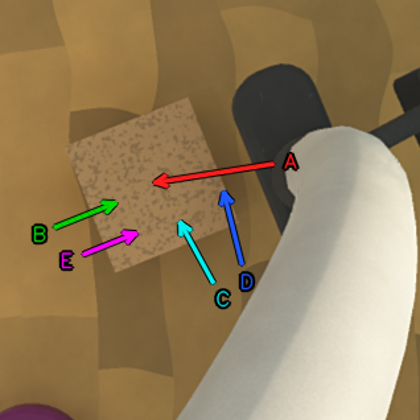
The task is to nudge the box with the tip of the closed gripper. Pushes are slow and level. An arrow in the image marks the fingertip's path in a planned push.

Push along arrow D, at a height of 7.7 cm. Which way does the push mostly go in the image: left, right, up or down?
up

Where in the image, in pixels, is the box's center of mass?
(150, 186)

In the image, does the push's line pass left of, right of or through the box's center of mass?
Right of it

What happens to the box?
It slides, and turns counterclockwise by about 20° (seen from above).
